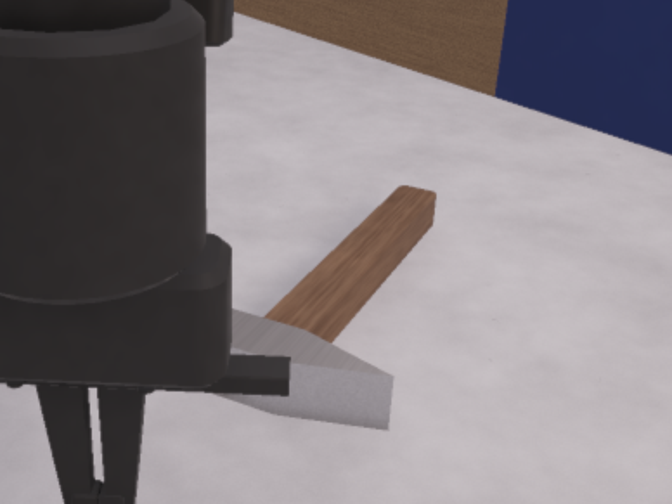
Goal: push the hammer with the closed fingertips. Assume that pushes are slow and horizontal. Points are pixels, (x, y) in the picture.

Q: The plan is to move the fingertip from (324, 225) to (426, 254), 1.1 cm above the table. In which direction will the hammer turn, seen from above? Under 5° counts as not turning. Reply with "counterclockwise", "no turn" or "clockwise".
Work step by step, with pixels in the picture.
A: In the picture, it goes mostly right.
The center of mass is at (267, 348).
The push's line passes above the center of mass.
Pushing right, above the center of mass, turns it clockwise.
Answer: clockwise
